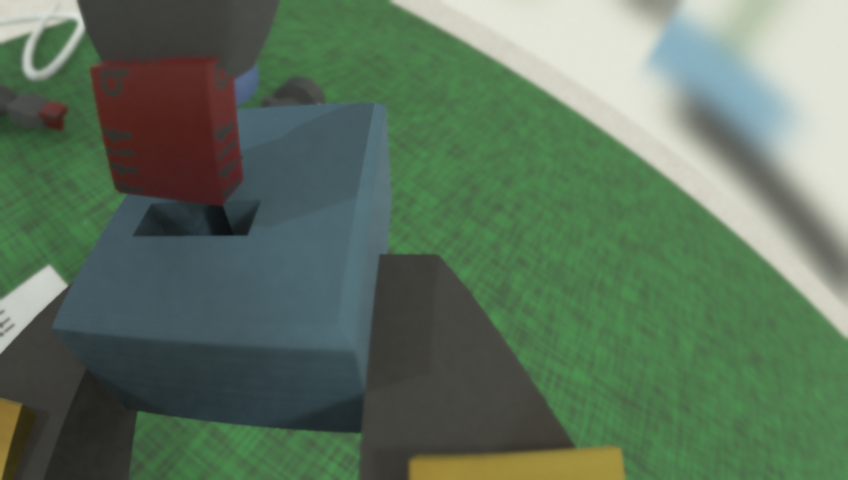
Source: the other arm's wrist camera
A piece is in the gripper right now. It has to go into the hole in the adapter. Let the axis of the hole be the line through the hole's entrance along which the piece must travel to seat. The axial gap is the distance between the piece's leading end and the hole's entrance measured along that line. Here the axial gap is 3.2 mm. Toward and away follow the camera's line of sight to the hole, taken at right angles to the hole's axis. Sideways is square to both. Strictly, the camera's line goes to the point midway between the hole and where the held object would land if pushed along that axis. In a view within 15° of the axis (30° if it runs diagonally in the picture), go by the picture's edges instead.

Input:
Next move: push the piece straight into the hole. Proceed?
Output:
No. Tilt the piece's rear end 9° left and 5° to the near side, pivoting on its leading end. Roll it 6° counterclockwise, as seen from its rear end. Then slide it straight in.
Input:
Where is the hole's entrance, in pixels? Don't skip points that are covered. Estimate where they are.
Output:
x=207, y=192
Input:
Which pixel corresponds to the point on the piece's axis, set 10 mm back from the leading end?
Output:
x=185, y=79
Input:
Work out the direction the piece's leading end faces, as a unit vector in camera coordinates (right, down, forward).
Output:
[-0.09, 0.80, 0.59]
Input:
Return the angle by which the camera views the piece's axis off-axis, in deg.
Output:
64
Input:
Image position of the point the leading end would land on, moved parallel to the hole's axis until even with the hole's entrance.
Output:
x=206, y=192
